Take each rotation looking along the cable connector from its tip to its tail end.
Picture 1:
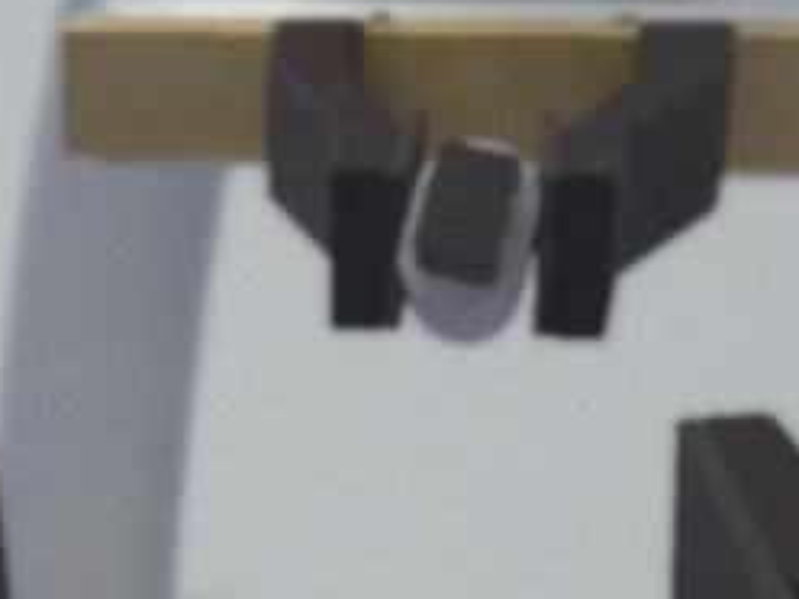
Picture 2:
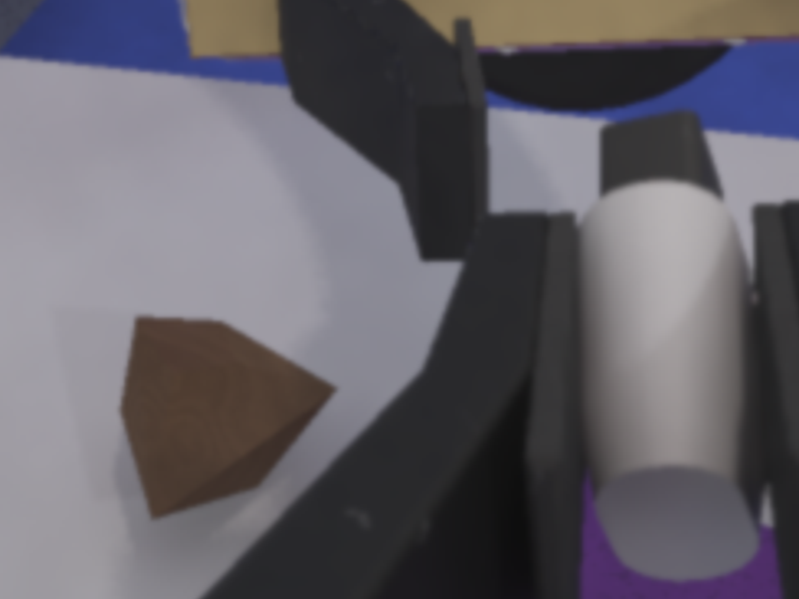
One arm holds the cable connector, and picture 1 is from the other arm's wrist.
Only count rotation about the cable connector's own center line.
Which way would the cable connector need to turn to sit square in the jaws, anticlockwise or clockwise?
Anticlockwise
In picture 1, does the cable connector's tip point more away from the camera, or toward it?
Toward
